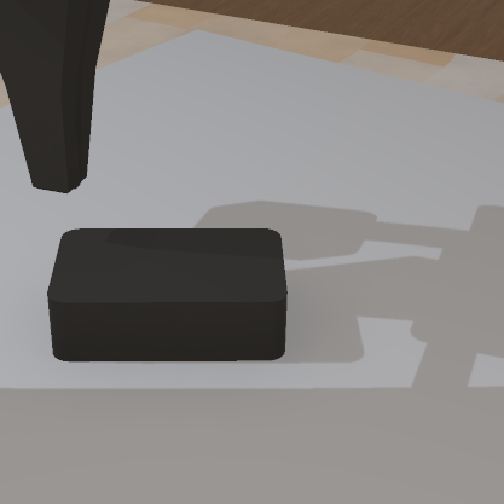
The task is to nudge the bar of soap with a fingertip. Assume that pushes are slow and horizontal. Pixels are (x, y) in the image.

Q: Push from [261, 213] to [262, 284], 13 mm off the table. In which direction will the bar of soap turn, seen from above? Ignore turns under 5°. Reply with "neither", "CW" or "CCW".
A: CW

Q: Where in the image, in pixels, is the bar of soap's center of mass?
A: [170, 292]

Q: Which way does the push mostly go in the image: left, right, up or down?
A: down
